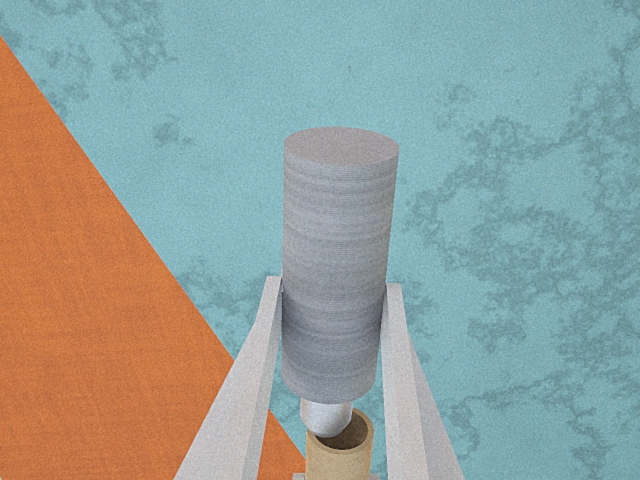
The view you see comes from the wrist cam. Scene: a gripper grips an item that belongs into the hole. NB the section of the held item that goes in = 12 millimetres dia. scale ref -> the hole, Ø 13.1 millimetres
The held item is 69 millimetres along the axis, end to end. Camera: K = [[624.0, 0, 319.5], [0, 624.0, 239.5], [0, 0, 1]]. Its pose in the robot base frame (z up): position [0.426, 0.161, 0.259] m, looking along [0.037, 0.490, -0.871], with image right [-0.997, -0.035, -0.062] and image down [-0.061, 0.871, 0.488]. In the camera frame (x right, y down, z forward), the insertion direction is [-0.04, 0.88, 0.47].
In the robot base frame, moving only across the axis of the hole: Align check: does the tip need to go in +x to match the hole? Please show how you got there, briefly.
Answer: Move right ≈ 3.6 mm, along [-1.00, 0.00, 0.00]
Move away from the camera ≈ -1.0 mm, along [0.00, 0.02, -1.00]
x: 3.6 × -1.0 + -1.0 × 0.0 = -3.6 mm
Answer: No
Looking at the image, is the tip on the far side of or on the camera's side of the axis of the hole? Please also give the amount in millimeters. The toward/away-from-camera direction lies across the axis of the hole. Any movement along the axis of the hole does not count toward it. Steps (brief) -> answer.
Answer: Tip at (325, 423), hole at (340, 428)
Gap along the axis ≈ 0.2 mm
Pushed straight in, it lands at (325, 424)
Its miss has a component of 3.1 px away from the camera
Scale that way ≈ 3.11 px/mm
Offset = 3.1 / 3.11 = 1.0 mm
Answer: Far side, 1.0 mm
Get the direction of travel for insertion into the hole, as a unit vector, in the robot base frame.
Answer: [0.00, 1.00, 0.02]
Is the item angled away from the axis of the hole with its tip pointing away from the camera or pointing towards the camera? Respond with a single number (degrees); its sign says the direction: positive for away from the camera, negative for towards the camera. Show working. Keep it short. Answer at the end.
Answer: Tip at (325, 423)
50 mm back along its center line: (336, 236)
If it were straight, that would be at (335, 236)
The difference has a component of 0.1 px away from the camera
At about 2.34 px/mm, that's 0.1 / 2.34 = 0.0 mm
Its tail end leans asin(0.0 / 50) = 0° that way
Answer: 0
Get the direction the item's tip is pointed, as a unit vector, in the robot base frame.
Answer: [0.00, 1.00, 0.02]
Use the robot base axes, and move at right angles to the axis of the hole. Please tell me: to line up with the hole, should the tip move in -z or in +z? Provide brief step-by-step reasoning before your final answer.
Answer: Move right ≈ 3.6 mm, along [-1.00, 0.00, 0.00]
Move away from the camera ≈ -1.0 mm, along [0.00, 0.02, -1.00]
z: 3.6 × 0.0 + -1.0 × -1.0 = 1.0 mm
Answer: +z
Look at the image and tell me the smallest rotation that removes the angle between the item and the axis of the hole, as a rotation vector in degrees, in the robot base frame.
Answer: [0, 0, 0]
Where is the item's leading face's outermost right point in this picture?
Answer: (343, 425)
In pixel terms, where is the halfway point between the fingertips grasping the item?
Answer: (332, 295)
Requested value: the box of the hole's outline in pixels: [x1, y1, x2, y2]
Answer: [312, 408, 368, 449]
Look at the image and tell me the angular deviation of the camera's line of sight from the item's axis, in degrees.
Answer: 46°
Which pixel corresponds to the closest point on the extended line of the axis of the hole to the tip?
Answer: (340, 428)
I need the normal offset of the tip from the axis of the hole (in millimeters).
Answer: 3.7 mm
